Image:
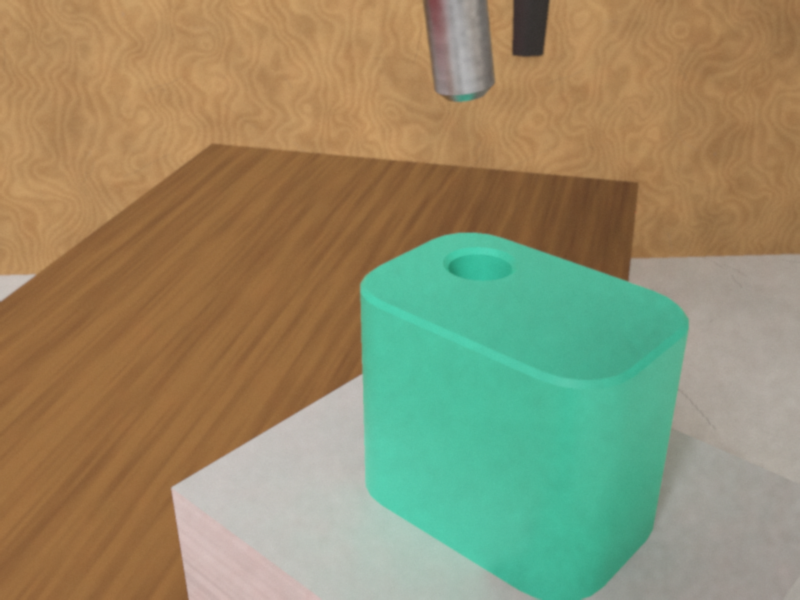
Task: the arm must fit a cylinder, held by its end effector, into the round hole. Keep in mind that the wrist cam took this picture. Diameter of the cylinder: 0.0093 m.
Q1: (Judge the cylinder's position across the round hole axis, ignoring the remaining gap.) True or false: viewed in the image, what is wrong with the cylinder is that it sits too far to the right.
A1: False
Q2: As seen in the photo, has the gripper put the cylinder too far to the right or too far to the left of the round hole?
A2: It has put it too far to the left.
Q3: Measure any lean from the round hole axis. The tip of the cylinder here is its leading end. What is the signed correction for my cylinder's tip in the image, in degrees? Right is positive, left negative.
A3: -8°
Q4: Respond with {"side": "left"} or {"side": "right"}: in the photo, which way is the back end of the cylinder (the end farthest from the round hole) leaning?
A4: {"side": "left"}
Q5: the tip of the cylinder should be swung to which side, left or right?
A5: left
